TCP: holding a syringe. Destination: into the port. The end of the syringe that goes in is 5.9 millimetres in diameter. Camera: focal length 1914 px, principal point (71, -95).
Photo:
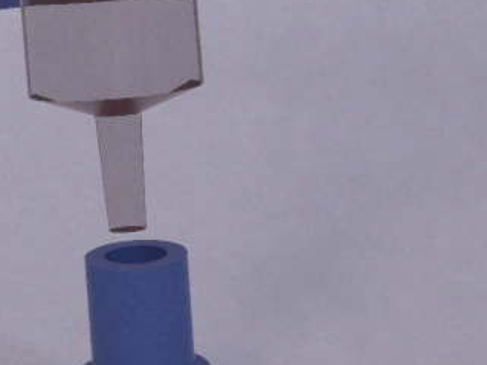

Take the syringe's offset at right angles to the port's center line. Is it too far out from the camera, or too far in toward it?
Too far in toward the camera, 8 mm.

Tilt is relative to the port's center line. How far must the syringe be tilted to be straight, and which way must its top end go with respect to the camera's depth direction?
6 degrees, top end toward the camera

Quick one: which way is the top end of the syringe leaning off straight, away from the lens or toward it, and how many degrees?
Away from the lens, 6°

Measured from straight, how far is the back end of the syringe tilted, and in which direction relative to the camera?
6°, away from the camera

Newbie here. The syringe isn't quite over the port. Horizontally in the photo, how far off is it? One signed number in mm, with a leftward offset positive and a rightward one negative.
+1 mm
